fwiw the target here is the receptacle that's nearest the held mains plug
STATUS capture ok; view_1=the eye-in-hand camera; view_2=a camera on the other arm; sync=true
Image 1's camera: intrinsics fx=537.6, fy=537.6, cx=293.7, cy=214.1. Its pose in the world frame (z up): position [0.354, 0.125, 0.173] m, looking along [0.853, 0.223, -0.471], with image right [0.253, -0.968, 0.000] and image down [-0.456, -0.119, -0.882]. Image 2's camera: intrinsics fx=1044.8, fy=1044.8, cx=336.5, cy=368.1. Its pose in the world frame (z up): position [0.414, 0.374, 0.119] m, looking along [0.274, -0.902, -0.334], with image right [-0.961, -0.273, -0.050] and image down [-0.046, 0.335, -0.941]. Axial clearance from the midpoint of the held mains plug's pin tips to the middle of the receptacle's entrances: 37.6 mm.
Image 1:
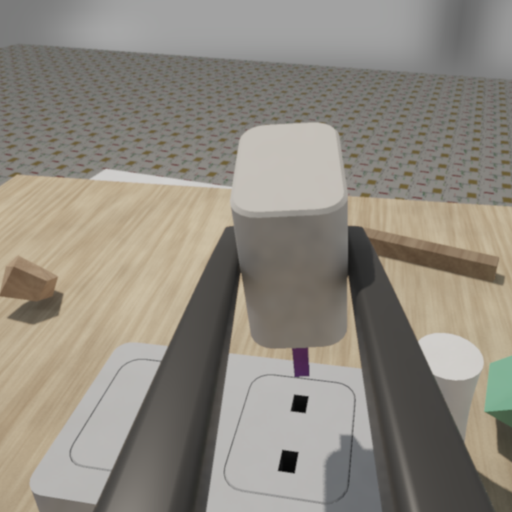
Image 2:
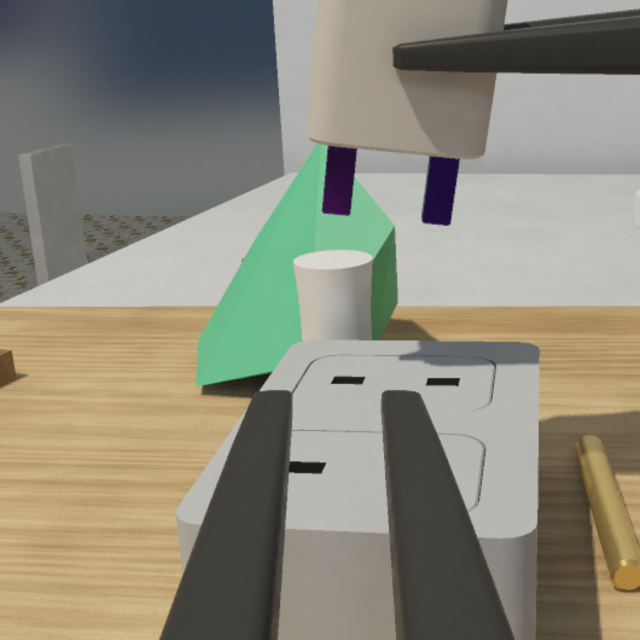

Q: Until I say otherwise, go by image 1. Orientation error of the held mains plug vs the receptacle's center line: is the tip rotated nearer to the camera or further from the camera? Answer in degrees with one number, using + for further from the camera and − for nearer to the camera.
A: 8
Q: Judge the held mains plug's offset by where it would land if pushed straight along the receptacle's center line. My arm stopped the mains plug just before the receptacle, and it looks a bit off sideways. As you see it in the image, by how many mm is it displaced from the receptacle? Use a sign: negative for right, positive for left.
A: -2 mm
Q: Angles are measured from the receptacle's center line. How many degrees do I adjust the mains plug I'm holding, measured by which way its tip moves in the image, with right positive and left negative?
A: -3°
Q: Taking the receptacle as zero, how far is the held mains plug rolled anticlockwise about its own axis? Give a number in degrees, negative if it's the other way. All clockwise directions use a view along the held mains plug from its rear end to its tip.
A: 9
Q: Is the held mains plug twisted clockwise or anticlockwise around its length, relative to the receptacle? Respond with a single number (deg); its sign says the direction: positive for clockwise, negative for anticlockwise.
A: -9
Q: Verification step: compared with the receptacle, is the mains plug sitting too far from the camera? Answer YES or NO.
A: YES
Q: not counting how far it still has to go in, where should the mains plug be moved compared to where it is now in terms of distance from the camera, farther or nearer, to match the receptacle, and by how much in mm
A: nearer, 1 mm
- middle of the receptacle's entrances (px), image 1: (294, 430)
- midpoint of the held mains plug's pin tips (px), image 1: (301, 335)
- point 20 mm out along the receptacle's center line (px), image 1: (294, 383)
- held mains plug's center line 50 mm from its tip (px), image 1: (290, 187)
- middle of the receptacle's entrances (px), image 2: (395, 381)
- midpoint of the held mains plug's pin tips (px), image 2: (385, 218)
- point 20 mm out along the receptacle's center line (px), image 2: (392, 297)
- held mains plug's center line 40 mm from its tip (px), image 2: (407, 28)
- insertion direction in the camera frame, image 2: [0.05, 0.94, 0.33]
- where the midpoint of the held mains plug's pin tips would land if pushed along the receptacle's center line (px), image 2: (391, 378)
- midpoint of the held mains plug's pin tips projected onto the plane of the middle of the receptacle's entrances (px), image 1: (300, 428)
